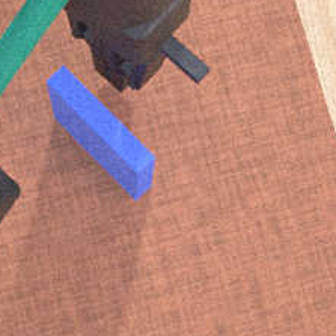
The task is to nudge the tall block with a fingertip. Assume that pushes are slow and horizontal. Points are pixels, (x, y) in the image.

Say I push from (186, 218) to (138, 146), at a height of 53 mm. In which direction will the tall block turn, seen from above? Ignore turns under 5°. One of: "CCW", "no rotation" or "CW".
CCW
